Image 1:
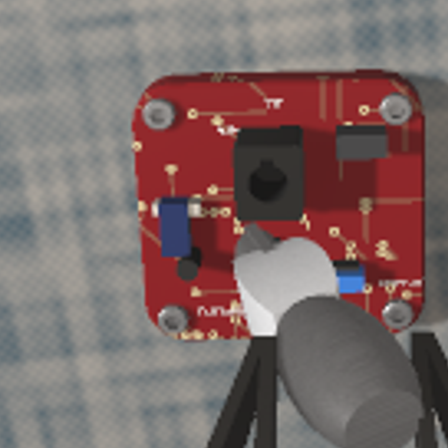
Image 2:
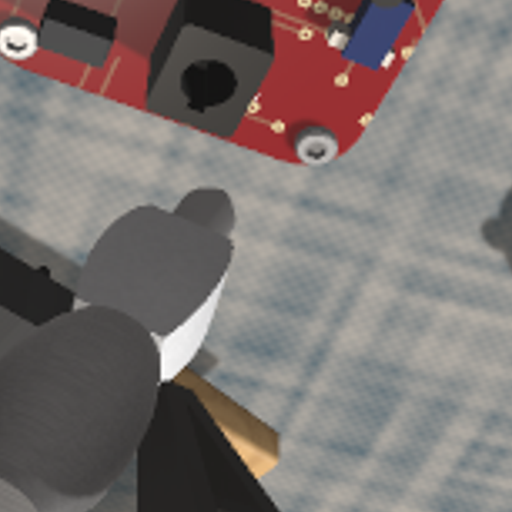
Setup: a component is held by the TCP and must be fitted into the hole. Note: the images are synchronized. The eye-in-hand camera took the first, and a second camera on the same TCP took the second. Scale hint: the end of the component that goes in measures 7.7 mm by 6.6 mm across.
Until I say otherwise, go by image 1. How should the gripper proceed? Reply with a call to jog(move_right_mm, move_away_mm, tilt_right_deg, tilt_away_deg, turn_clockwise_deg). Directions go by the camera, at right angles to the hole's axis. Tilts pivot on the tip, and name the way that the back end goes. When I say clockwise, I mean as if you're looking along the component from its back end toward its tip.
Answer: jog(1.3, -0.7, -20, 4, 10)
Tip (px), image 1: (250, 241)
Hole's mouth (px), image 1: (268, 184)
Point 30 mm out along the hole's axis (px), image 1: (256, 255)
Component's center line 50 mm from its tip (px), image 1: (367, 402)
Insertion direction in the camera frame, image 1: [-0.02, -0.27, 0.96]
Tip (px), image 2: (216, 201)
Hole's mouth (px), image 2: (208, 83)
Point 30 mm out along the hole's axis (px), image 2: (201, 236)
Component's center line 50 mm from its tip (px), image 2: (17, 473)
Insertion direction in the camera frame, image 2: [0.11, -0.64, 0.76]
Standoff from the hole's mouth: 23.7 mm
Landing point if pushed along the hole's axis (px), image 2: (220, 84)
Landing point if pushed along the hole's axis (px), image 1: (260, 186)
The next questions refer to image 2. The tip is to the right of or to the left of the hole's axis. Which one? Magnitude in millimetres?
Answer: Right, 1.5 mm
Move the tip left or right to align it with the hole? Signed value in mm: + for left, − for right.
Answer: 1.5
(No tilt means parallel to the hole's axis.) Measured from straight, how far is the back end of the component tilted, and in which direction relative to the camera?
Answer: 8°, toward the camera
